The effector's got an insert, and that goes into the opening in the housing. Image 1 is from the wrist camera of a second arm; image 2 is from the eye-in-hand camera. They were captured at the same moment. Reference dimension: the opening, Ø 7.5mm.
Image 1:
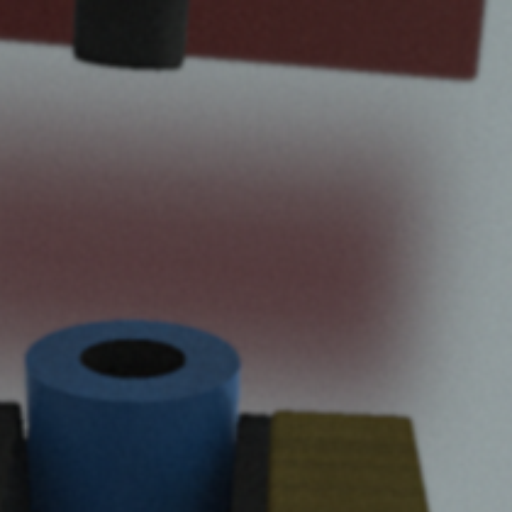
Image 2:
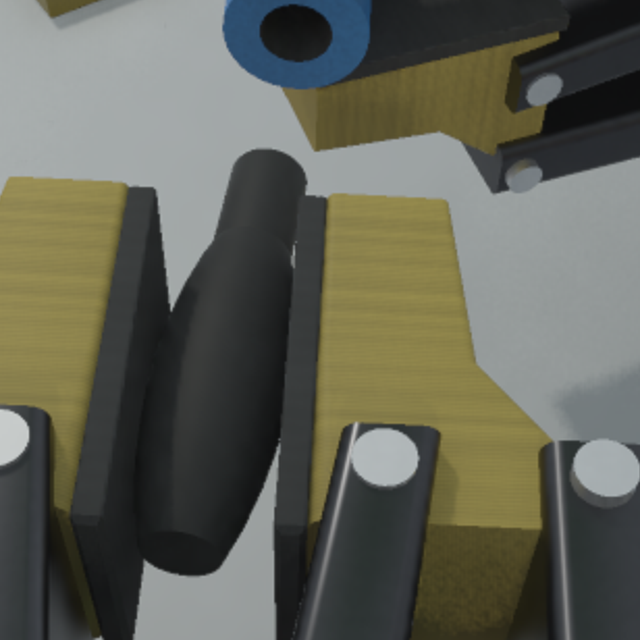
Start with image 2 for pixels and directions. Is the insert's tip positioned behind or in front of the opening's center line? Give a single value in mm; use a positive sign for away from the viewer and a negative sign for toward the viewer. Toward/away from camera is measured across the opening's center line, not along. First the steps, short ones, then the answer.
Image 2: leading end at (270, 175), opening at (296, 33)
Image 1: leading end at (128, 62), opening at (133, 358)
Let g be the gap along the axis, d the offset away from image 2's camera, and s the offset to the right in image 2
s ≈ -1.2 mm
In image 2 it looks 13.2 mm out along the axis: 0.65 g + 0.76 d + 0.01 s = 13.2
In image 1 it looks 18.7 mm out along the axis: 0.93 g + 0.06 d - 0.37 s = 18.7
Solving: g = 19.6 mm, d = 0.6 mm
=> +0.6

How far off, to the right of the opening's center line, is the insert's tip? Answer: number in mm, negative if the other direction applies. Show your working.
Leading end at (270, 175), opening at (296, 33)
Gap along the axis ≈ 19.6 mm
Pushed straight in, it lands at (283, 36)
Its miss has a component of 12.2 px to the left
Scale that way ≈ 9.77 px/mm
Offset = 12.2 / 9.77 = 1.2 mm
=> -1.2

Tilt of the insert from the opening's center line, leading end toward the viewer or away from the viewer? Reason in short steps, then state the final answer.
Leading end at (270, 175)
30 mm back along its center line: (209, 431)
If it were straight, that would be at (243, 445)
The difference has a component of 9.1 px toward the viewer
At about 6.63 px/mm, that's 9.1 / 6.63 = 1.4 mm
Its back end leans asin(1.4 / 30) = 3° that way, so its leading end points away from the viewer
=> away
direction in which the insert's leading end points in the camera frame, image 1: [-0.09, 0.90, 0.43]
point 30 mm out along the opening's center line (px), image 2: (276, 257)
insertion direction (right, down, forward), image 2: [0.03, -0.81, 0.59]
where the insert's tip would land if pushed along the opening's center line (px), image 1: (128, 351)

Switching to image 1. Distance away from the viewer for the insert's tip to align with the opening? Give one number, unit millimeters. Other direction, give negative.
-1.3
